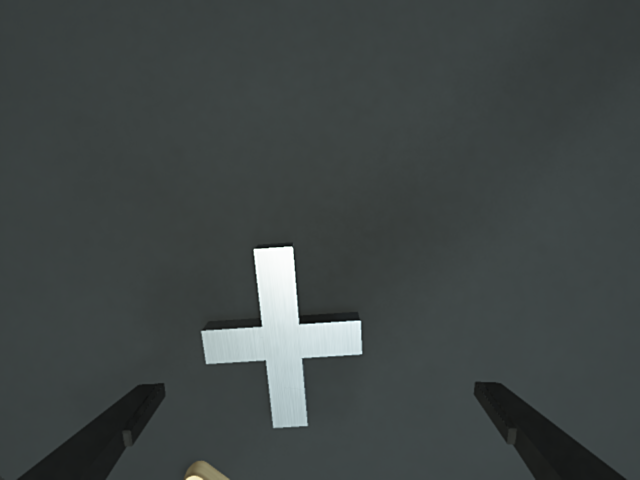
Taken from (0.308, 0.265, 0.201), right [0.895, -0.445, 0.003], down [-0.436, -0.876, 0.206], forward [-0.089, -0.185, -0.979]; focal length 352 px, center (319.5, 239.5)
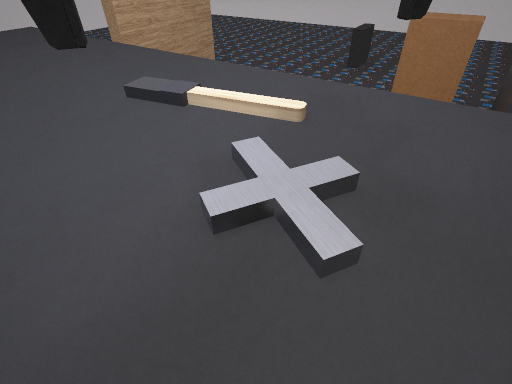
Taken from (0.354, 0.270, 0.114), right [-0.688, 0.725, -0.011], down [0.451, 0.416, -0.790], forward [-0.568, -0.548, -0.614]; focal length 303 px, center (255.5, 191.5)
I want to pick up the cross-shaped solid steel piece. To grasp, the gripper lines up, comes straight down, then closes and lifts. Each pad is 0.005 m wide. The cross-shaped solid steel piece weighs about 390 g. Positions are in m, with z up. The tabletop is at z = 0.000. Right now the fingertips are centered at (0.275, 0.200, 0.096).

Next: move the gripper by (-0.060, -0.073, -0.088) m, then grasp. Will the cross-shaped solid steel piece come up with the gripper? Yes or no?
No
